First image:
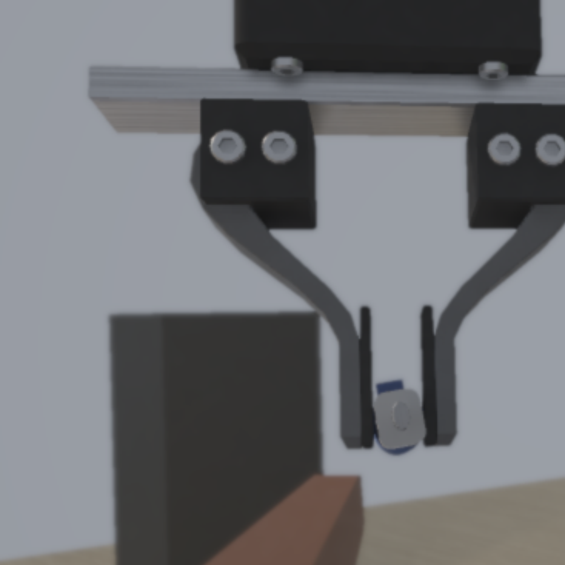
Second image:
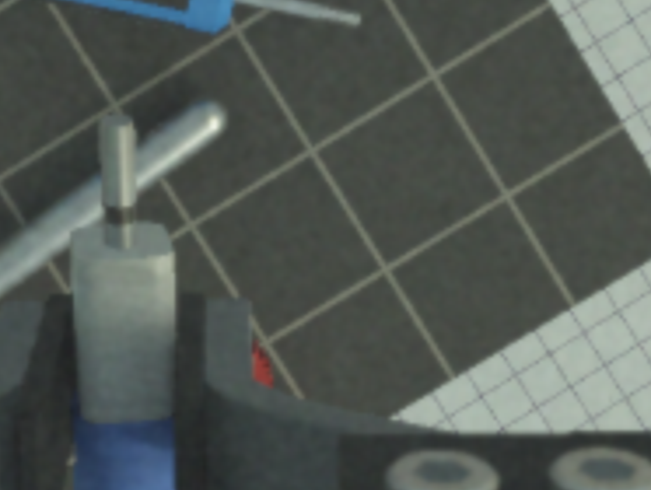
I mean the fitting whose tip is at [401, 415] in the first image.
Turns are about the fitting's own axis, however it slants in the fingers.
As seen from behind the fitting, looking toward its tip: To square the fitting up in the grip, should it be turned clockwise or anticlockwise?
Anticlockwise

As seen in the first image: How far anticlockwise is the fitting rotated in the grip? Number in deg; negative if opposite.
8.6

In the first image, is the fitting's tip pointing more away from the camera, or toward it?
Toward

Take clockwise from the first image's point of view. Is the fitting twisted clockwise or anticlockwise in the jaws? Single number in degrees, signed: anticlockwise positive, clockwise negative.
8.6
